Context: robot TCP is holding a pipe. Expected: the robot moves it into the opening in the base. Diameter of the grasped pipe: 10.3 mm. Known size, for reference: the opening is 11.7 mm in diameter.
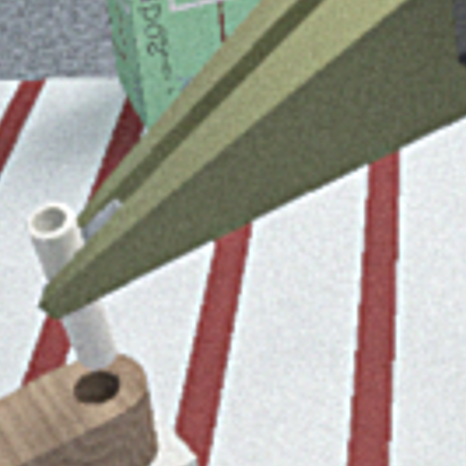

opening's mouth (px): (96, 386)
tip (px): (97, 351)
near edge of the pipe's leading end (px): (101, 368)
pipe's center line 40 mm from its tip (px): (55, 237)
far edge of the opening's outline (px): (92, 370)
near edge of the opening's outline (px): (99, 403)
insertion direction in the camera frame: [0.09, 0.70, 0.71]
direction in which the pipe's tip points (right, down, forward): [0.15, 0.59, 0.80]
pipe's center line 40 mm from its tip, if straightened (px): (69, 218)
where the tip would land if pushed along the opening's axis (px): (103, 381)

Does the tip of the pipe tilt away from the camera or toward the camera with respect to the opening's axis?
away

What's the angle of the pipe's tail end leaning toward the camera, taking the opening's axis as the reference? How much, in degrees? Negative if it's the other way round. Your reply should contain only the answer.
7

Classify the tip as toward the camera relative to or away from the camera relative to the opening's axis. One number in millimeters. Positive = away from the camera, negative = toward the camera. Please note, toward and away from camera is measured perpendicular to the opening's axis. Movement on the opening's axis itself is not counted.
1.1
